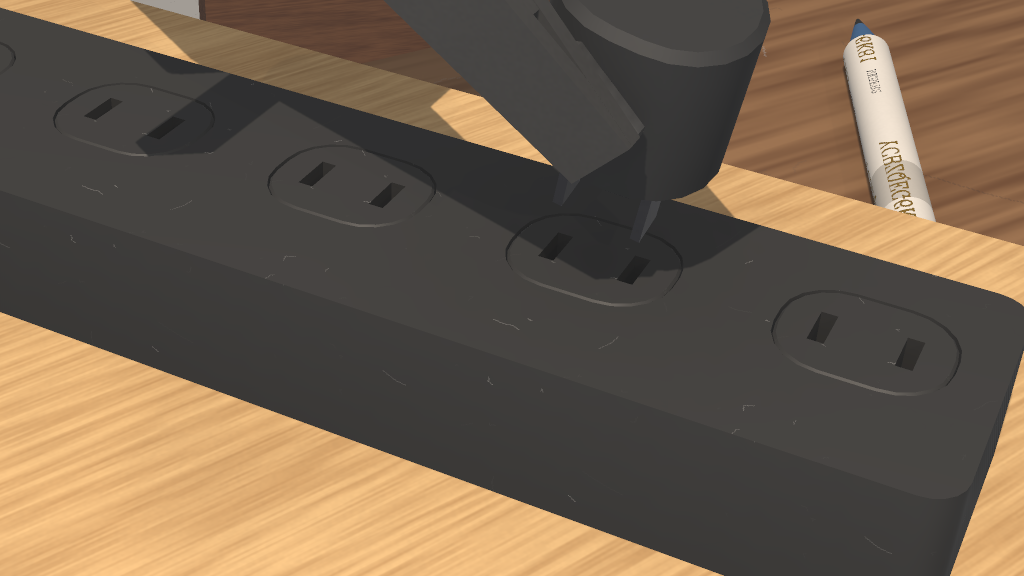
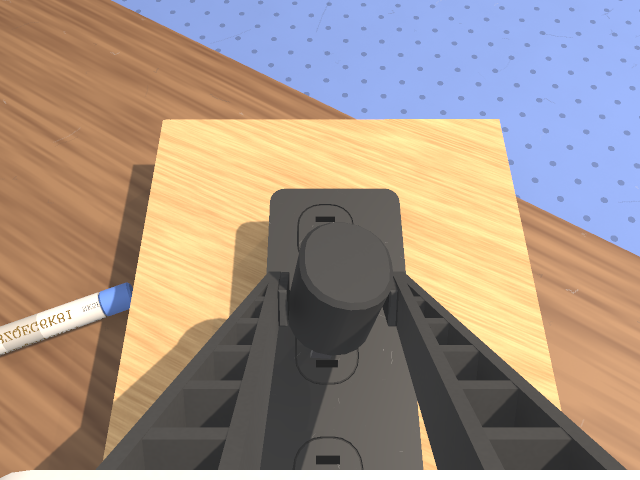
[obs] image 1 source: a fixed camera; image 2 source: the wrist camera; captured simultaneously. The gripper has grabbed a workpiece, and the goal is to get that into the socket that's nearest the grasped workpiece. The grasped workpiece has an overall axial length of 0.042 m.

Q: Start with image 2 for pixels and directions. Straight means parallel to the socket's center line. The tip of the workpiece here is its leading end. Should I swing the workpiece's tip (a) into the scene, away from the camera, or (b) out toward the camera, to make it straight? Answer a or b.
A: a

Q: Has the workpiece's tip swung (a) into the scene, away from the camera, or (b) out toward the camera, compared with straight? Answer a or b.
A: b

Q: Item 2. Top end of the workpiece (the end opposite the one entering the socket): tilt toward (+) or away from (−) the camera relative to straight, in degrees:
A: -12°

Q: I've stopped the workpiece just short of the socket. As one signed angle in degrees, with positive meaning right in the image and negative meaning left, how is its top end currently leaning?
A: 9°

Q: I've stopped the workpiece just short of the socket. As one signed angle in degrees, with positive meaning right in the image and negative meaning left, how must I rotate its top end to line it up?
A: -9°

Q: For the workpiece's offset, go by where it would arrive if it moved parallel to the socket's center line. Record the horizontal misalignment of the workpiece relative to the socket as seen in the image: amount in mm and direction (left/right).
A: 2.3 mm left

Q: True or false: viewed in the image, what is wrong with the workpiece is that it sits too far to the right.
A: False

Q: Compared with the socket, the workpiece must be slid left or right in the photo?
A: Right
